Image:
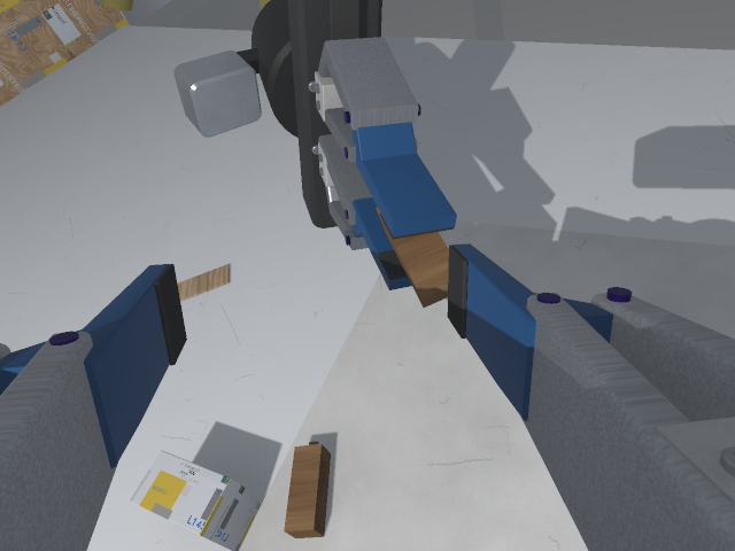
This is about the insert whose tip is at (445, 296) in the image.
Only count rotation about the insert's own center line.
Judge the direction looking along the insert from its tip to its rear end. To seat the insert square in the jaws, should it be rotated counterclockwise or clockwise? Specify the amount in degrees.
20° clockwise
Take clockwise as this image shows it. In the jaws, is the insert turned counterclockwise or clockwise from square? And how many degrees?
20° counterclockwise
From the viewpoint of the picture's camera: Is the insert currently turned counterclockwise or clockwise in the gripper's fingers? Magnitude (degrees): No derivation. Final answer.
20° counterclockwise
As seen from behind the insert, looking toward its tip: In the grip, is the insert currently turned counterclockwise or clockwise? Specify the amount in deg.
20° clockwise
